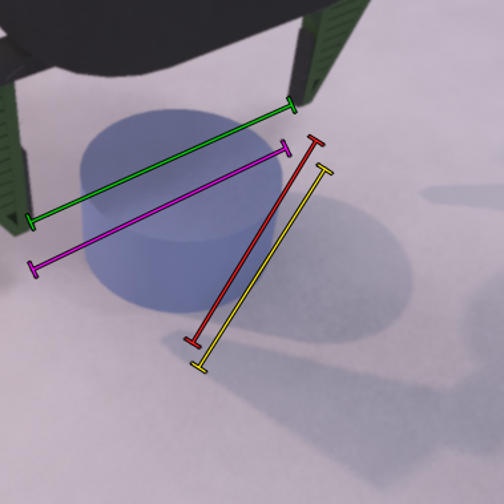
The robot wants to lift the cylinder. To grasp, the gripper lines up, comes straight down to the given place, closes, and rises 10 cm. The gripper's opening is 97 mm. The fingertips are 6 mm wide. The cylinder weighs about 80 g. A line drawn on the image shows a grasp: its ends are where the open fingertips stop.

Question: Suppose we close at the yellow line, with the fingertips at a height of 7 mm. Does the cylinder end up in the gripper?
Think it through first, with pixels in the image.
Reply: Open fingertips: (198, 367) and (324, 169)
Way in: clear.
The fingers overlap it by 24 mm from their tips.
They meet a corner or a slope.
That's too steep for friction to hold.
Answer: No
